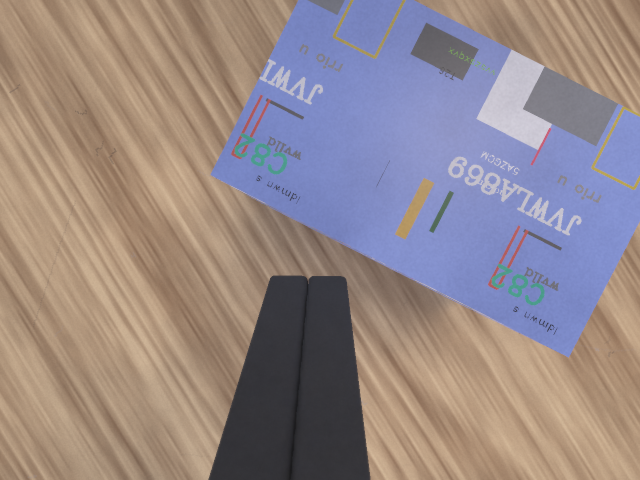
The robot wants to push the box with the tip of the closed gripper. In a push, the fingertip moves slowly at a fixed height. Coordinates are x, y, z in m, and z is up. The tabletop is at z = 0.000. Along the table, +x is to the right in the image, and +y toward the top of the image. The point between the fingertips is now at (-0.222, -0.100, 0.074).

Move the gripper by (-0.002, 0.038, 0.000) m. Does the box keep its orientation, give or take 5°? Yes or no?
No

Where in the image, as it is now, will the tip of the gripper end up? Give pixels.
(302, 161)

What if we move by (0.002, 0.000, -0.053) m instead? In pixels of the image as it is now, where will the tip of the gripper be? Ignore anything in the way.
(318, 273)

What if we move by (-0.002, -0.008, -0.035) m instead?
(306, 299)
